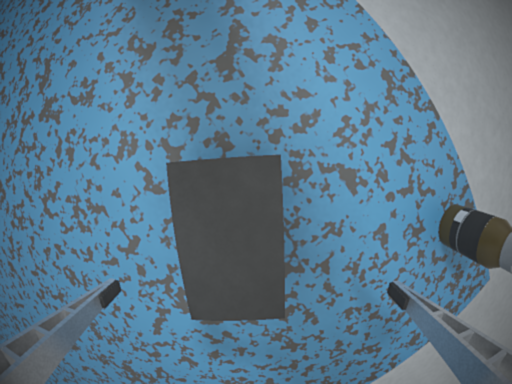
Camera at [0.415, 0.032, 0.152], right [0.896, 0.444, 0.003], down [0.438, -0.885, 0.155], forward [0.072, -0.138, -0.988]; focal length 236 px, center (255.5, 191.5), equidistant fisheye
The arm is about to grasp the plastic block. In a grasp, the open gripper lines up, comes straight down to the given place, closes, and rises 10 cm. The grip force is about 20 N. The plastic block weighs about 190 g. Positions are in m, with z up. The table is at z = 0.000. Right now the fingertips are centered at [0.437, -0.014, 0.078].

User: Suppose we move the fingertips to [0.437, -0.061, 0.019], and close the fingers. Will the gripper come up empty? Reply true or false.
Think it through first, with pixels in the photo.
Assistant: Open fingertips: [147, 291] and [304, 298]
Their height above the table: 0.019 m
Way in: clear.
The fingers overlap it by 0.020 m from their tips.
Width at the pads: 0.056 m
Once gripped, the pads press on it head-on.
Weight: about 190 g
Center of mass: [232, 238], 0.047 m horizontally from the middle of where it's gripped
The pads can hold that.
Answer: false

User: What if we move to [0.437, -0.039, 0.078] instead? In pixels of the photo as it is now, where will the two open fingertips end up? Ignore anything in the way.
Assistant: [113, 321] and [354, 331]

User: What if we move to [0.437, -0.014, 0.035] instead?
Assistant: [157, 248] and [351, 250]
